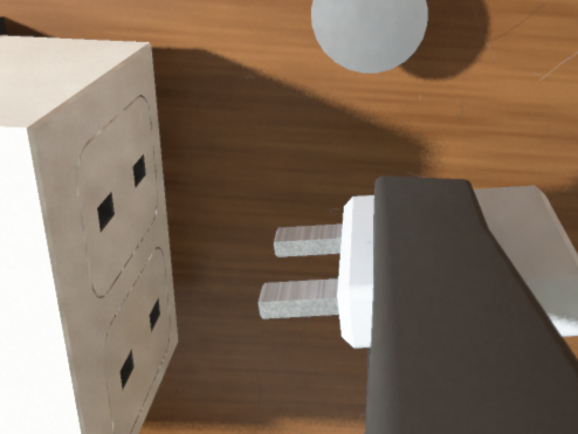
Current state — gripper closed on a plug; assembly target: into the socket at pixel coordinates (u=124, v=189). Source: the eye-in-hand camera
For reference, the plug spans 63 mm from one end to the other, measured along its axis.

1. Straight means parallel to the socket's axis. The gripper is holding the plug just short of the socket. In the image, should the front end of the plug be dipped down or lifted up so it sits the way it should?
up
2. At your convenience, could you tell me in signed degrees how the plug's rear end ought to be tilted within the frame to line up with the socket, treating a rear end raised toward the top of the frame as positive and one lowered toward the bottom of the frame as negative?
-6°
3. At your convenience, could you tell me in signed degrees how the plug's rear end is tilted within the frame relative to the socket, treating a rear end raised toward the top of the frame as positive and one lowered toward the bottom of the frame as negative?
+6°
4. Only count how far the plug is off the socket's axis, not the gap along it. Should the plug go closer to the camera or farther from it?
Farther
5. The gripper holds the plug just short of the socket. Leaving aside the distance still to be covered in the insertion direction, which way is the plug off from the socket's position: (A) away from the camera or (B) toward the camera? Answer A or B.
B
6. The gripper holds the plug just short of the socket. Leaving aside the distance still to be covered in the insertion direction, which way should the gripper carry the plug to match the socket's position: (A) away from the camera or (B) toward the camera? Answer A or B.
A
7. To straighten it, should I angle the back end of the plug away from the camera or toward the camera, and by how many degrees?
Away from the camera, 3 degrees
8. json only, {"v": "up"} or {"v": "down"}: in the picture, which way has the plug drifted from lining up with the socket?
{"v": "down"}
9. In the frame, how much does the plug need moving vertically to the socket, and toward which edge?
16 mm, toward the top edge
